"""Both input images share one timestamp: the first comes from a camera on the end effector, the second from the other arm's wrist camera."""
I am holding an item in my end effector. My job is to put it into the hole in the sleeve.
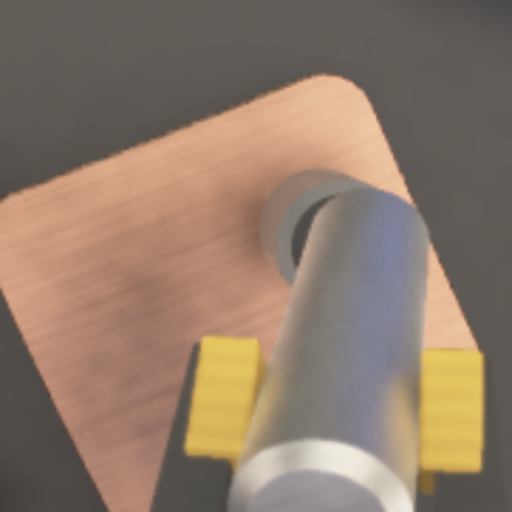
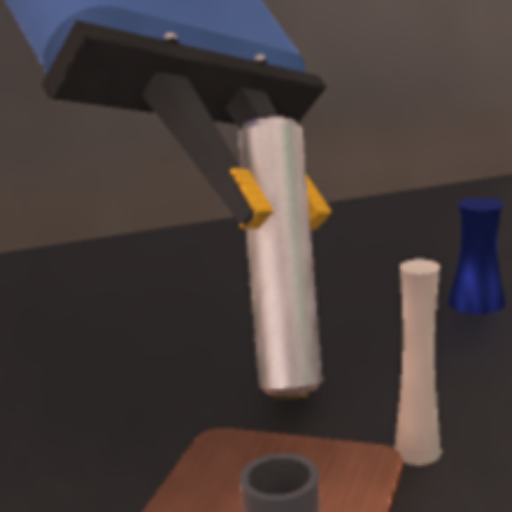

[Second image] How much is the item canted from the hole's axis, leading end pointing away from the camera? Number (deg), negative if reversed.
-21

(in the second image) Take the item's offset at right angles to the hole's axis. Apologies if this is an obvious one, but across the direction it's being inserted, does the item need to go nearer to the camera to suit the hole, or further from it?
further

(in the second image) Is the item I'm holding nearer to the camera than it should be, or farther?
It's nearer than it should be.

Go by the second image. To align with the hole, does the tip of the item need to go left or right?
left
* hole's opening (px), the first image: (344, 246)
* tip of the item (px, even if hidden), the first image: (370, 237)
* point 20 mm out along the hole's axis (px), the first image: (368, 264)
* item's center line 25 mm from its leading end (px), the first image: (356, 311)
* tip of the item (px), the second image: (291, 390)
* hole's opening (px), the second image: (279, 475)
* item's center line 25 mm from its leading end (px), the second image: (283, 299)
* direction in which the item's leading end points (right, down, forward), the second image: [0.08, 0.99, 0.07]
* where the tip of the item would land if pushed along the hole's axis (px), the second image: (296, 479)
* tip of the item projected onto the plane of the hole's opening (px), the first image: (335, 215)

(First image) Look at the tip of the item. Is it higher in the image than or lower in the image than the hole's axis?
higher

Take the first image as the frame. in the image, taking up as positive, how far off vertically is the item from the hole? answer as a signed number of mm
+5.3 mm
